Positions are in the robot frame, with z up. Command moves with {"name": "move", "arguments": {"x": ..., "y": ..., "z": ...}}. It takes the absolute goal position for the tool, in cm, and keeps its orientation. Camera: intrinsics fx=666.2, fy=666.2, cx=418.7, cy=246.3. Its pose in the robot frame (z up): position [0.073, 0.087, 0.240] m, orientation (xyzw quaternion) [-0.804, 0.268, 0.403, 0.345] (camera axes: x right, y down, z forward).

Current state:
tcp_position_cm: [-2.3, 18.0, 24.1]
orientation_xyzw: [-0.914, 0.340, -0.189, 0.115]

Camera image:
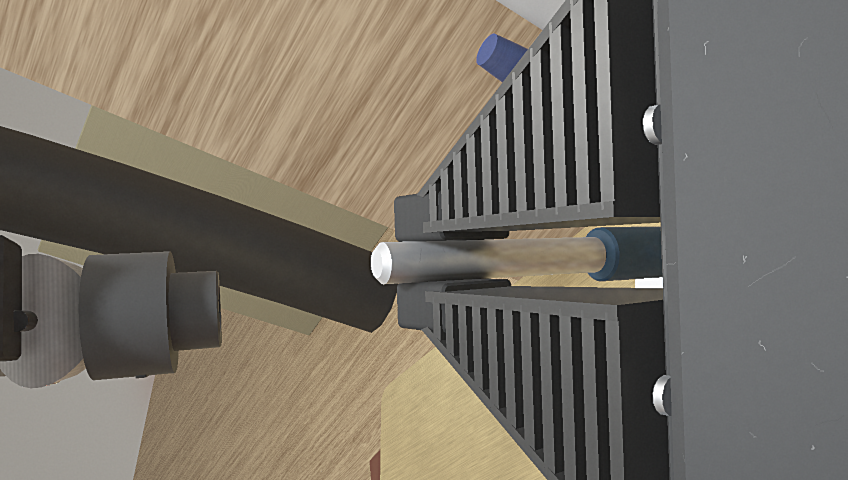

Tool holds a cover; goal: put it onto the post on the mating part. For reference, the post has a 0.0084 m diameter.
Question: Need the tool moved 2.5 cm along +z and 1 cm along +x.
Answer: {"name": "move", "arguments": {"x": -1.3, "y": 18.0, "z": 26.6}}

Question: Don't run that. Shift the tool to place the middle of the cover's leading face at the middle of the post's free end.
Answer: {"name": "move", "arguments": {"x": -0.6, "y": 18.7, "z": 21.6}}

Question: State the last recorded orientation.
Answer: [-0.914, 0.340, -0.189, 0.115]
